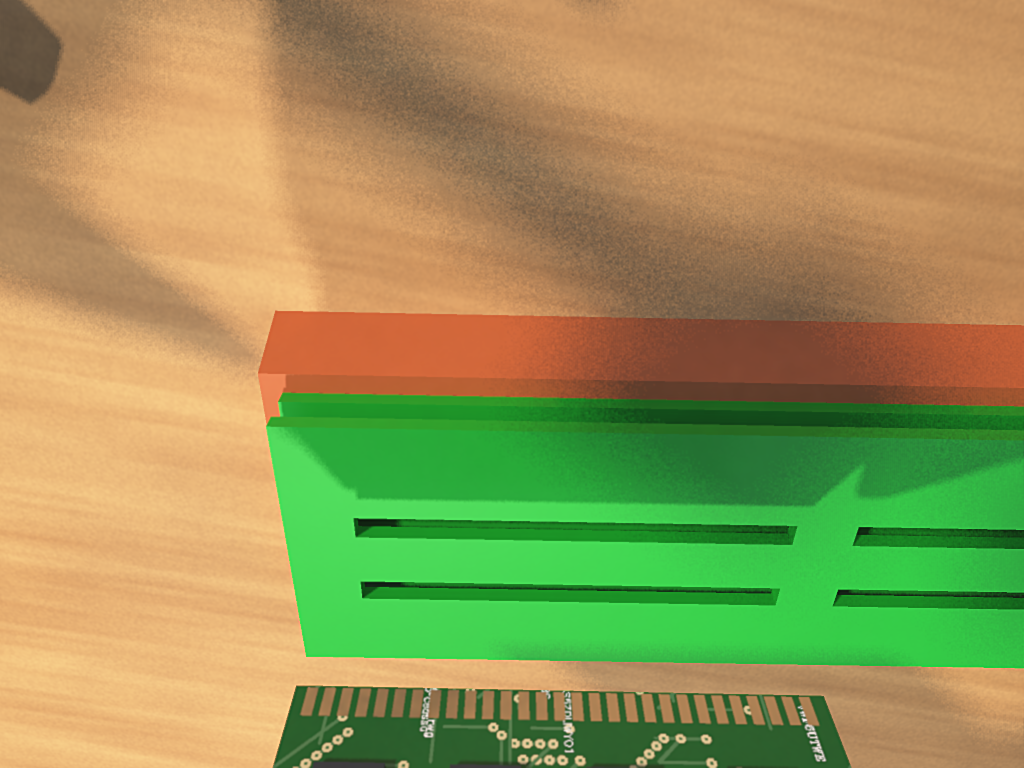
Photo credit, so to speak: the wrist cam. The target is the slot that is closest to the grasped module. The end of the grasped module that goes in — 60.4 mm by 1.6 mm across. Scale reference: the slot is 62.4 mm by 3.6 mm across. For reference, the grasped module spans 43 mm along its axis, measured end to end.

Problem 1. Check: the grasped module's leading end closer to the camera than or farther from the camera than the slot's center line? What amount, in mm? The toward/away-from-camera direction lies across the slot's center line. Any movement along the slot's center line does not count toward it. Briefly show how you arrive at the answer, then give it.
Leading end at [559, 693], slot at [575, 531]
Gap along the axis ≈ 25.0 mm
Pushed straight in, it lands at [551, 542]
Its miss has a component of 9.6 px farther from the camera
Scale that way ≈ 5.29 px/mm
Offset = 9.6 / 5.29 = 1.8 mm
So: farther, 1.8 mm

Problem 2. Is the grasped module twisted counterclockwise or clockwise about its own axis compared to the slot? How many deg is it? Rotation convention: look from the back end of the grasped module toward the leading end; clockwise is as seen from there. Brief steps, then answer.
Across its leading end, its midline runs from [306, 688] to [813, 698]
Matched to the slot, that would run from [306, 688] to [813, 698]
So it's rolled about 0°
So: 0°

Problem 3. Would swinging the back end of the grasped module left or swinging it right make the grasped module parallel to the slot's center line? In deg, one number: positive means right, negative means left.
0

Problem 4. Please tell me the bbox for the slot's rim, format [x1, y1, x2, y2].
[353, 518, 797, 545]

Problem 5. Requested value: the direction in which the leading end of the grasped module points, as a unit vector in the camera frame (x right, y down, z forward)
[0.01, -0.52, 0.85]

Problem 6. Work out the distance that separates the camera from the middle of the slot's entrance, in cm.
11.2 cm

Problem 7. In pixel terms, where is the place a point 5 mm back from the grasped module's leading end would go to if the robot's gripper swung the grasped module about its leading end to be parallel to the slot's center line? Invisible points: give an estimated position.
[562, 733]

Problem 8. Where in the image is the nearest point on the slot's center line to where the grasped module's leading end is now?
[589, 681]
